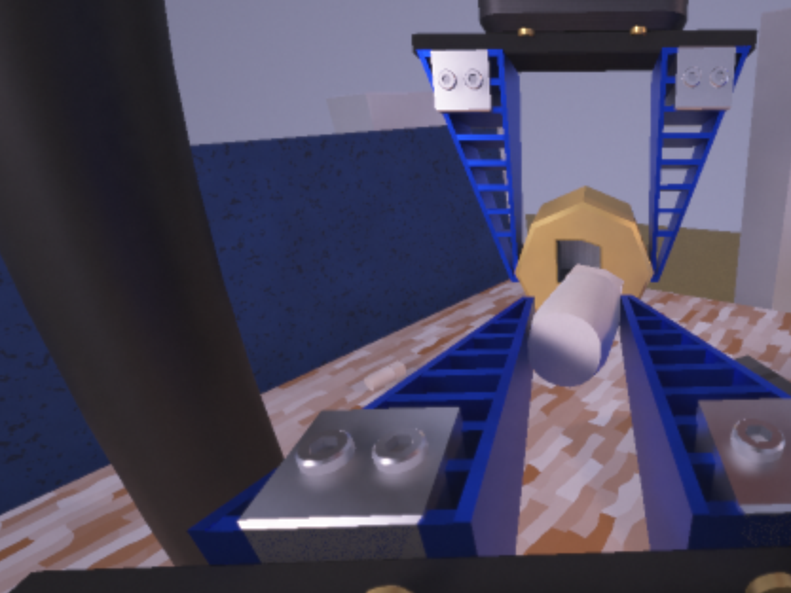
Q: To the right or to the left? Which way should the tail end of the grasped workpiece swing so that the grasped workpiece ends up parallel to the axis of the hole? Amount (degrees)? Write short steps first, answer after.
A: Tip at (597, 292)
30 mm back along its center line: (574, 330)
If it were straight, that would be at (596, 342)
The difference has a component of 22.3 px to the left
At about 4.43 px/mm, that's 22.3 / 4.43 = 5.0 mm
Its tail end leans asin(5.0 / 30) = 10° that way, so its tip points to the right
=> right, 10 degrees
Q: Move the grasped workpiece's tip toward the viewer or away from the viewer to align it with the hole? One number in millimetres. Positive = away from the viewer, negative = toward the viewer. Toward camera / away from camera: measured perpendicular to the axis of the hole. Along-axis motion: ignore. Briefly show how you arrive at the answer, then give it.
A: Tip at (597, 292), hole at (578, 261)
Gap along the axis ≈ 26.7 mm
Pushed straight in, it lands at (597, 261)
Its miss has a component of 1.8 px toward the viewer
Scale that way ≈ 2.83 px/mm
Offset = 1.8 / 2.83 = 0.6 mm
=> 0.6
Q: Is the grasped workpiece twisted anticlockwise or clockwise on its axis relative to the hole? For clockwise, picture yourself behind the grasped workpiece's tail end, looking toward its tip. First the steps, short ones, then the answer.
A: Across its tip, its midline runs from (573, 287) to (620, 296)
Matched to the hole, that would run from (573, 290) to (621, 293)
So it's rolled about 9° clockwise
=> clockwise
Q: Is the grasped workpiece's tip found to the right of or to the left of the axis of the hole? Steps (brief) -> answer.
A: Tip at (597, 292), hole at (578, 261)
Gap along the axis ≈ 26.7 mm
Pushed straight in, it lands at (597, 261)
Its miss has a component of 19.0 px to the right
Scale that way ≈ 2.96 px/mm
Offset = 19.0 / 2.96 = 6.4 mm
=> right
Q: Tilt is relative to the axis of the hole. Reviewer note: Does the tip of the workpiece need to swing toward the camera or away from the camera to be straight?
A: The tip needs to swing 5° toward the camera.
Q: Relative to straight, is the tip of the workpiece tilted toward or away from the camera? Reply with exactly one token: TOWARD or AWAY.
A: AWAY
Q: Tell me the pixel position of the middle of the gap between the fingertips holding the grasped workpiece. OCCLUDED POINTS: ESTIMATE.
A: (577, 313)
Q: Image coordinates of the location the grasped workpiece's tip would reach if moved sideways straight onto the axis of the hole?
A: (574, 292)
